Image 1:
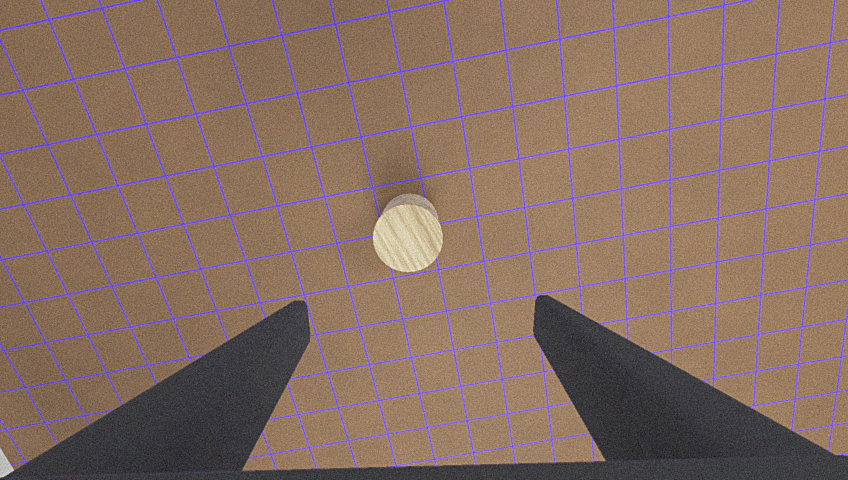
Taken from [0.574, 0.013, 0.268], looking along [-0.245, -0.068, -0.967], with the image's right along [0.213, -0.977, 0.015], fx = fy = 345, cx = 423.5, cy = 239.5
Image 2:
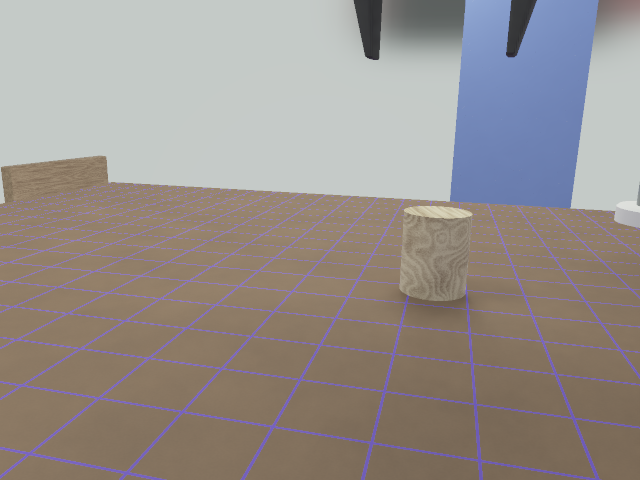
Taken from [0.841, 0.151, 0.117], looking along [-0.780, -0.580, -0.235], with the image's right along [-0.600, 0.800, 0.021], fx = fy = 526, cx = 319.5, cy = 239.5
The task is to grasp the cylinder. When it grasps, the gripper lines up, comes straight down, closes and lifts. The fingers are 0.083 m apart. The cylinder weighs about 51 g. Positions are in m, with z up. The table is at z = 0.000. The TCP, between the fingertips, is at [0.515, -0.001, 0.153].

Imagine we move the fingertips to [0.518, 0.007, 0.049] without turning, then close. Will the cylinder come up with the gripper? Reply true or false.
true

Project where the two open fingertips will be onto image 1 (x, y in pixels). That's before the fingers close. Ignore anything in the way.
[346, 237] and [473, 235]

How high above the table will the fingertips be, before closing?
0.049 m

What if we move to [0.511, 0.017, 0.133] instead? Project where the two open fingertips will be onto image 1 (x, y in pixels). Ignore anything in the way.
[279, 299] and [476, 295]

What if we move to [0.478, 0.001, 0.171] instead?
[274, 440] and [516, 434]
